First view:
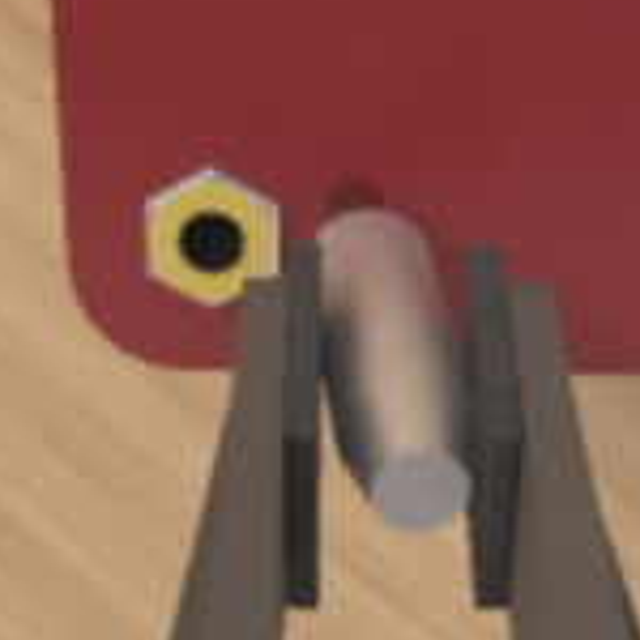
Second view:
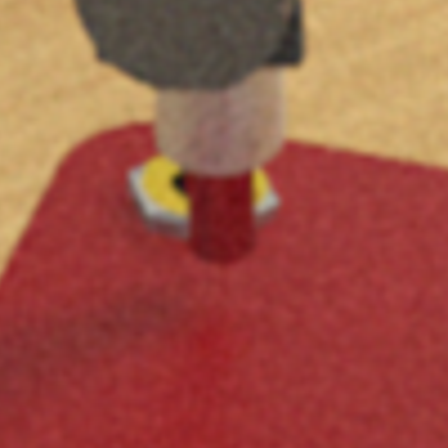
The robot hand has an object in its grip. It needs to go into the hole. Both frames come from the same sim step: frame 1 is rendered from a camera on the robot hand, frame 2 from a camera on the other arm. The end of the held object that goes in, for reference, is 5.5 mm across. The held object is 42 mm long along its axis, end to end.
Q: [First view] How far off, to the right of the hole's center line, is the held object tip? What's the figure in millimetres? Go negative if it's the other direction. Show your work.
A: Tip at [353, 206], hole at [211, 242]
Gap along the axis ≈ 1.8 mm
Pushed straight in, it lands at [353, 198]
Its miss has a component of 138.3 px to the right
Scale that way ≈ 11.9 px/mm
Offset = 138.3 / 11.9 = 11.6 mm
Answer: 11.6

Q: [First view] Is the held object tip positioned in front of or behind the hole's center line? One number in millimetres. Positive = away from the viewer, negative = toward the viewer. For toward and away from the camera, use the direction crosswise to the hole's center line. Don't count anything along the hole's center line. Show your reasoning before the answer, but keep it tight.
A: The first view: tip at [353, 206], hole at [211, 242]
The second view: tip at [222, 251], hole at [204, 184]
Let g be the gap along the axis, d the offset away from the first view's camera, and s the offset to the right in the first view
s ≈ 11.6 mm
In the first view it looks -4.9 mm out along the axis: 0.38 g + 0.92 d - 0.09 s = -4.9
In the second view it looks -5.1 mm out along the axis: 0.84 g + 0.13 d - 0.52 s = -5.1
Solving: g = 1.9 mm, d = -5.0 mm
Answer: -5.0

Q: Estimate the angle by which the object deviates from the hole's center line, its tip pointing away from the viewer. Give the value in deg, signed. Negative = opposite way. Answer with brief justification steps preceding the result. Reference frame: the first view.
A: If it were straight, the object would be seen about 21° from end-on
It's seen about 26° from end-on
Its tail end leans 26 - 21 = 5° away from the viewer, so its tip points toward the viewer
Answer: -5

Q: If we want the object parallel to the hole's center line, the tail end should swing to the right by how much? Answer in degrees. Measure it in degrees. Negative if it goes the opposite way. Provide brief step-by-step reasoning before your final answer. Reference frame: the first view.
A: Tip at [353, 206]
30 mm back along its center line: [397, 393]
If it were straight, that would be at [358, 363]
The difference has a component of 41.5 px to the right
At about 14.58 px/mm, that's 41.5 / 14.58 = 2.8 mm
Its tail end leans asin(2.8 / 30) = 5° that way, so its tip points to the left
Answer: -5
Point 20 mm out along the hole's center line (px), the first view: [196, 342]
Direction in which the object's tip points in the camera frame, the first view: [-0.11, -0.53, 0.84]
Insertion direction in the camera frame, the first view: [-0.03, -0.47, 0.88]
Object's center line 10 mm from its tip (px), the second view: [219, 147]
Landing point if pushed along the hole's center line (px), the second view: [220, 270]
